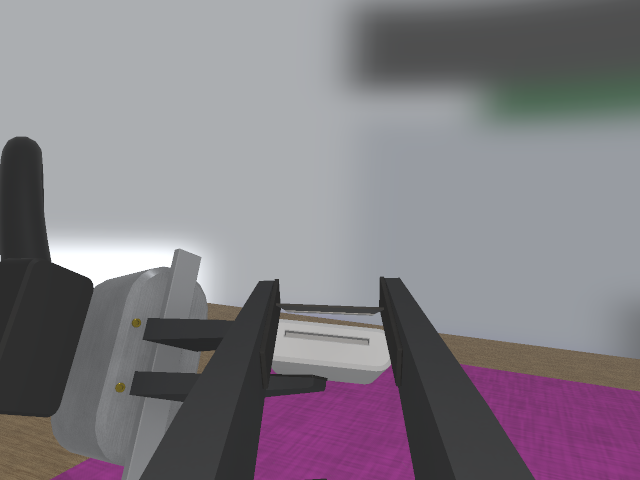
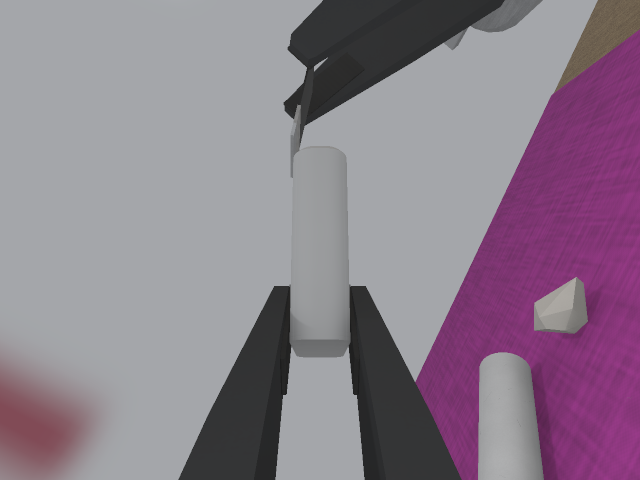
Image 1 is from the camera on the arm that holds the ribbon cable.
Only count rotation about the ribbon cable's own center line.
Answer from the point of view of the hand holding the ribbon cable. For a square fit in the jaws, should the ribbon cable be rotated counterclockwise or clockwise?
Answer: Counterclockwise
